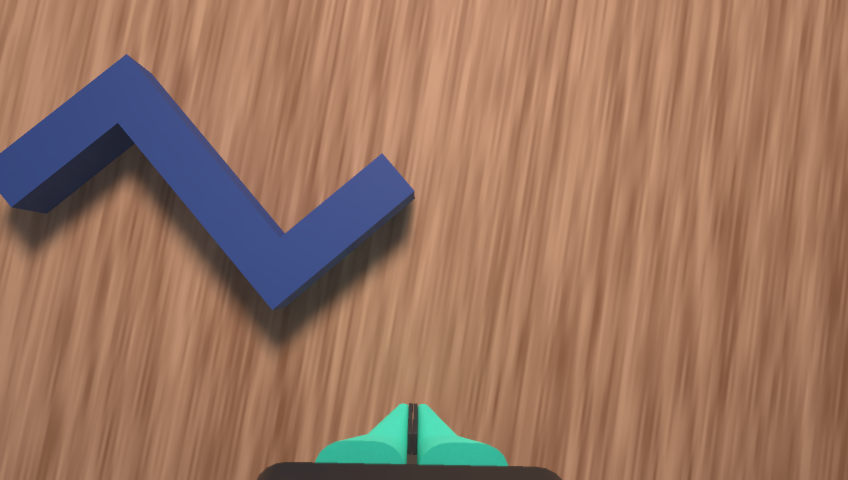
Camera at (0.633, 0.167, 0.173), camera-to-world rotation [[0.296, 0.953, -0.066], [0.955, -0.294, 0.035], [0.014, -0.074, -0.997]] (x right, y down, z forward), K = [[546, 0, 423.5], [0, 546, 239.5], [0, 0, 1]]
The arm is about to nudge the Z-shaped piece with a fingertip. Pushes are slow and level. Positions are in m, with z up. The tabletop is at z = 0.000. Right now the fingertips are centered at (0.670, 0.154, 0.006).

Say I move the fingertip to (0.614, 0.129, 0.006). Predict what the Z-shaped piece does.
It slides along with almost no turn.
